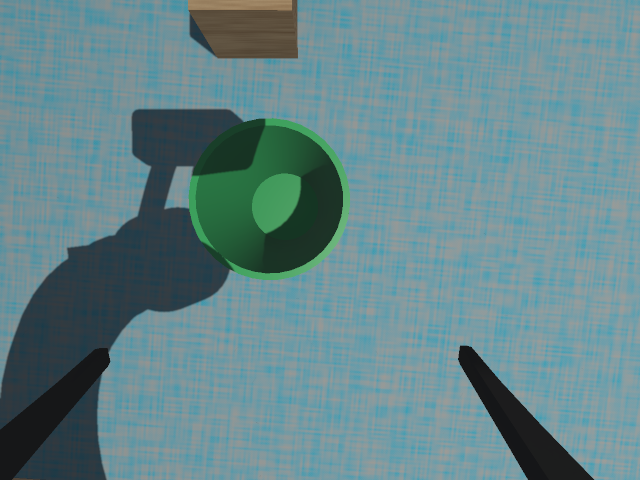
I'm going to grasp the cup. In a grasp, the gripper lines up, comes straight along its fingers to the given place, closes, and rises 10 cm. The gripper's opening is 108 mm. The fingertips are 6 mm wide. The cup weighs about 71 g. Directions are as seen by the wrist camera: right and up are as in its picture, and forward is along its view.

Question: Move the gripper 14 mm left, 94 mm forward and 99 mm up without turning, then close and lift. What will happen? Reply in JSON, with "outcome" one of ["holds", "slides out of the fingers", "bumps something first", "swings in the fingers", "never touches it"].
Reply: {"outcome": "slides out of the fingers"}

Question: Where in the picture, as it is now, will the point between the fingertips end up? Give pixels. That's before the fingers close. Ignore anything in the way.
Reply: (276, 127)

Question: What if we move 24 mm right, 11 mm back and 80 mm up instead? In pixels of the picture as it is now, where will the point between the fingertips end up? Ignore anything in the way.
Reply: (367, 77)

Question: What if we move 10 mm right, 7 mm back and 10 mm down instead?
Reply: (316, 393)
